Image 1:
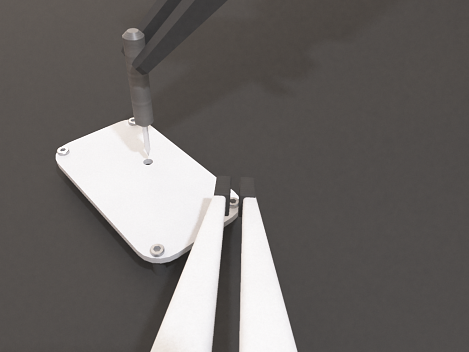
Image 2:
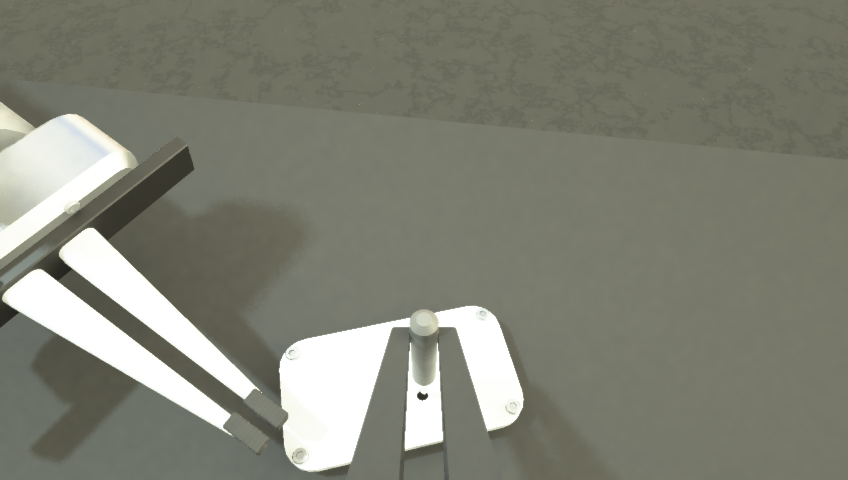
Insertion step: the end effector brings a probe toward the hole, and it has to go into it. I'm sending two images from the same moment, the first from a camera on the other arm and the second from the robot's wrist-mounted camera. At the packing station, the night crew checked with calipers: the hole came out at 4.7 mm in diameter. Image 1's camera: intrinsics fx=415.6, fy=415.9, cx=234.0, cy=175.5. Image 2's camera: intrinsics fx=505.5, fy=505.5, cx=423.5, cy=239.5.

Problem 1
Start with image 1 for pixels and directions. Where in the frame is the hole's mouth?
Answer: [148, 161]
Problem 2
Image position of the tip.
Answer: [148, 155]
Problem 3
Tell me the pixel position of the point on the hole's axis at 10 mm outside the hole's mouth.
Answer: [145, 145]
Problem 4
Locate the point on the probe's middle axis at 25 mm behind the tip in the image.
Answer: [142, 110]
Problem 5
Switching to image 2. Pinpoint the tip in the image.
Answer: [424, 393]
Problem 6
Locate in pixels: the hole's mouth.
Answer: [422, 394]
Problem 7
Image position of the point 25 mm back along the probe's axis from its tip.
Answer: [424, 368]
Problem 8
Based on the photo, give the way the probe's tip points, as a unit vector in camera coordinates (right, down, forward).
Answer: [0.00, 0.59, 0.81]
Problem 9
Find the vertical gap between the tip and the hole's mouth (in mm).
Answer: 3
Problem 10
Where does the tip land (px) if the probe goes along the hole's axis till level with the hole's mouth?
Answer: [424, 396]
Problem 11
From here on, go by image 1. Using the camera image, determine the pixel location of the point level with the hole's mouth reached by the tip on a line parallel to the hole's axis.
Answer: [149, 160]
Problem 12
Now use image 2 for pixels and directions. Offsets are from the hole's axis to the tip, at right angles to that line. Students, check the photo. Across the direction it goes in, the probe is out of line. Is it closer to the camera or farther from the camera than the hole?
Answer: Closer
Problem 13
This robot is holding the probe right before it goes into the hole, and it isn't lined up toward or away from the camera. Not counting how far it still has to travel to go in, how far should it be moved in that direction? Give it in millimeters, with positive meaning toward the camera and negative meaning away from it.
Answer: -1 mm
